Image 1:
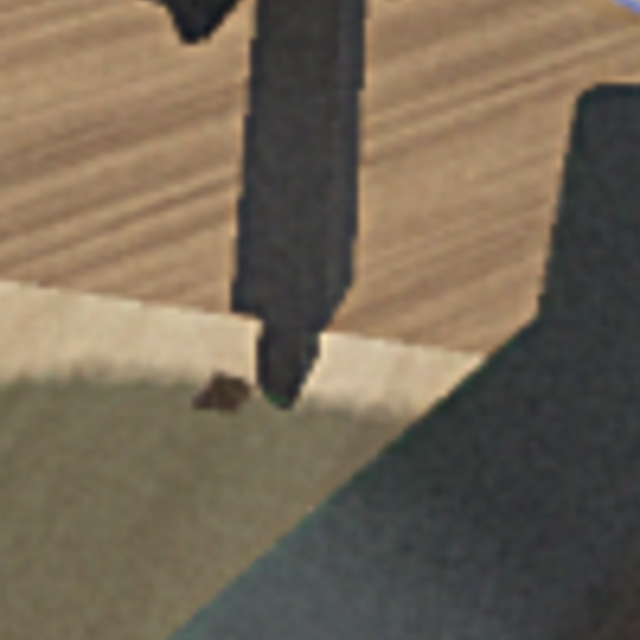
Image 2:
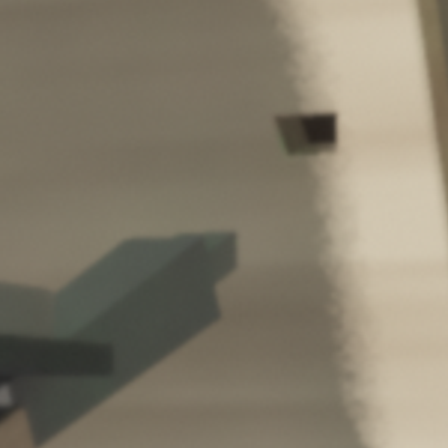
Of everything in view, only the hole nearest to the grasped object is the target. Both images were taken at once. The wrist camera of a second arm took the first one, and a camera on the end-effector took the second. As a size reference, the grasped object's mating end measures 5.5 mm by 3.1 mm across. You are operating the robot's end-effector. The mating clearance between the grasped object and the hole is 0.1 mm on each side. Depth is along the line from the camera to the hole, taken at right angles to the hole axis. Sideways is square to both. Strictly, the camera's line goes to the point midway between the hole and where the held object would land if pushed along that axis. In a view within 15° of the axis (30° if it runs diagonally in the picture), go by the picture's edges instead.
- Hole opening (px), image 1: (226, 391)
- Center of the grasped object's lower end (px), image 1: (287, 400)
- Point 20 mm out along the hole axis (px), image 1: (218, 155)
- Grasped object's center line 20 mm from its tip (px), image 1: (301, 160)
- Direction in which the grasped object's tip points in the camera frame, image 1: [-0.10, 0.81, 0.57]
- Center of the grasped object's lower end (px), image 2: (226, 238)
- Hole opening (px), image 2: (307, 135)
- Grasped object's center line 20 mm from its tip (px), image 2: (103, 330)
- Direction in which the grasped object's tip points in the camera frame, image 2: [0.38, -0.45, 0.81]
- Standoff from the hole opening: 4.6 mm
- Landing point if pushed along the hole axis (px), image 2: (250, 224)
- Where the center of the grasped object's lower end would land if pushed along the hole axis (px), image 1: (288, 453)

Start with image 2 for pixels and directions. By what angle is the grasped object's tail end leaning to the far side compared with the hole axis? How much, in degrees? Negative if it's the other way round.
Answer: 4

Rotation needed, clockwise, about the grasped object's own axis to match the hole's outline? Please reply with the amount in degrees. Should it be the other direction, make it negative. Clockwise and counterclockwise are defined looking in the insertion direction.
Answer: 0

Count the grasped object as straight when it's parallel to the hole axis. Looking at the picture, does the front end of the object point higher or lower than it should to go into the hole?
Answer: higher

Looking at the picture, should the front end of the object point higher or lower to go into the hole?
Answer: lower

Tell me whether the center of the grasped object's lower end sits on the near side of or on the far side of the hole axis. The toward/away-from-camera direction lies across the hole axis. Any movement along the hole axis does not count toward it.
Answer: Far side
